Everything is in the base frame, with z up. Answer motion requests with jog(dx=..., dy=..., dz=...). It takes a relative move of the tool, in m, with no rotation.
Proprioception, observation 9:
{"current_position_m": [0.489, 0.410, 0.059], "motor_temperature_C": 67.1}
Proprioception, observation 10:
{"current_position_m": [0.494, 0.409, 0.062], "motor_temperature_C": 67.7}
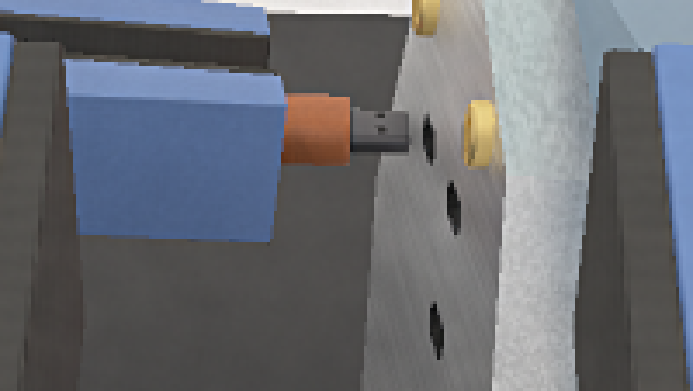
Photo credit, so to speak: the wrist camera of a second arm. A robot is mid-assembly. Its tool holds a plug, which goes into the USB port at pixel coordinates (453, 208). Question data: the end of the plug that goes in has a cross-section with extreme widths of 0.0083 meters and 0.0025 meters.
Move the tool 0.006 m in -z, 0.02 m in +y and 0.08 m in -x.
jog(dx=-0.080, dy=0.020, dz=-0.006)

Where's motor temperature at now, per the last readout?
67.7 C
